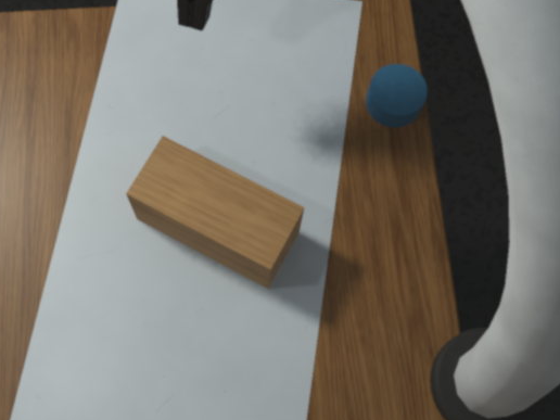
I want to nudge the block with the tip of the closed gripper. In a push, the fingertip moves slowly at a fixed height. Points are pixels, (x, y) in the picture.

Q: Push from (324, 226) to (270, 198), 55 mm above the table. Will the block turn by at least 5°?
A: Yes.
